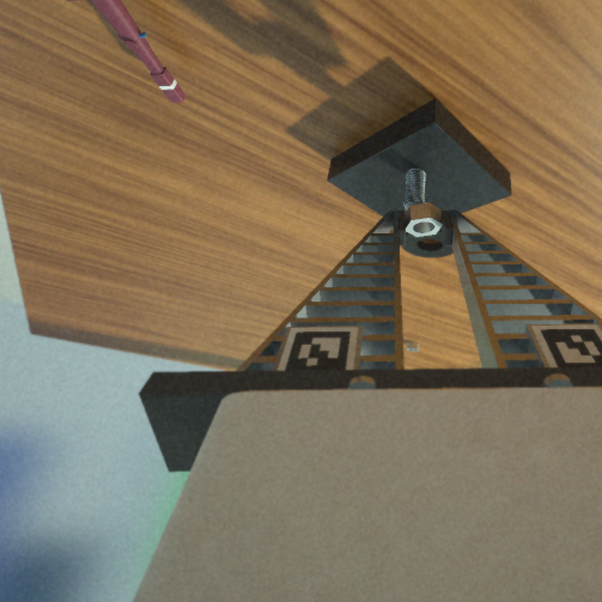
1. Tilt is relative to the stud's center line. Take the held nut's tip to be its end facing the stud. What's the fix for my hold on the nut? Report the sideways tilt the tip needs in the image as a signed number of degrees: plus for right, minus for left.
7°

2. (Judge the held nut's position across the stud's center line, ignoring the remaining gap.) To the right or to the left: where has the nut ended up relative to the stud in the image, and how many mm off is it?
To the right, 3.4 mm

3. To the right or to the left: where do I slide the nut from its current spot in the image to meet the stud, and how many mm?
To the left, 3.4 mm
